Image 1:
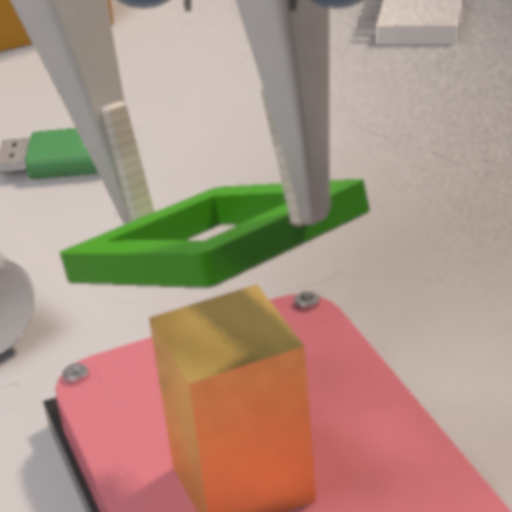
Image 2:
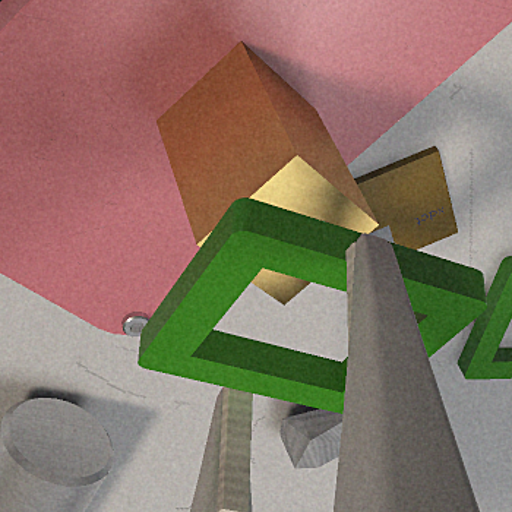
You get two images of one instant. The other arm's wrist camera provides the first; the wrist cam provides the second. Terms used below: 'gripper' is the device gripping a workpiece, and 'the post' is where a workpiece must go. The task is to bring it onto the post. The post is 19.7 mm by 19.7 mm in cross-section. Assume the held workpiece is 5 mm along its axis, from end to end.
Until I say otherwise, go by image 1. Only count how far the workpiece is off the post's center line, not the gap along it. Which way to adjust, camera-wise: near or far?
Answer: Near.
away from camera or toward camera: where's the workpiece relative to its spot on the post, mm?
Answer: away from camera, 1.8 mm
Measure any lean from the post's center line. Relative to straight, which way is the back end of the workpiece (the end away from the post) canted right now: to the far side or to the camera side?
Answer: Far side
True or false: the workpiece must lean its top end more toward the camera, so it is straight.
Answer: True
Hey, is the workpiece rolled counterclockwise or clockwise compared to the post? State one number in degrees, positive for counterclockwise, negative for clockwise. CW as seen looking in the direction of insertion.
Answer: 25
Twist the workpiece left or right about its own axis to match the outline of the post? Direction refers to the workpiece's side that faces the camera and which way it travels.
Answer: Left
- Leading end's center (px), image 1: [217, 247]
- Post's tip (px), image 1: [224, 331]
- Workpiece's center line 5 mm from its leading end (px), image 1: [209, 217]
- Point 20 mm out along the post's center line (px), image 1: [211, 226]
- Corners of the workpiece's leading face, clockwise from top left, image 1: [63, 284], [222, 215], [375, 210], [210, 289]
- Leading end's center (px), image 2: [306, 303]
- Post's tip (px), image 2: [290, 234]
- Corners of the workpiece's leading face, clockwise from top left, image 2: [238, 192], [488, 271], [357, 387], [137, 334]
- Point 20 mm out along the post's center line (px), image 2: [329, 324]
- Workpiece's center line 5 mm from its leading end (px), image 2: [306, 335]
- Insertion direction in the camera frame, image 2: [-0.31, -0.63, 0.71]
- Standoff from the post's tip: 15.0 mm
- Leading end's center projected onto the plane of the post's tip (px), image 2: [278, 238]
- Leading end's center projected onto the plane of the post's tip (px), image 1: [226, 324]
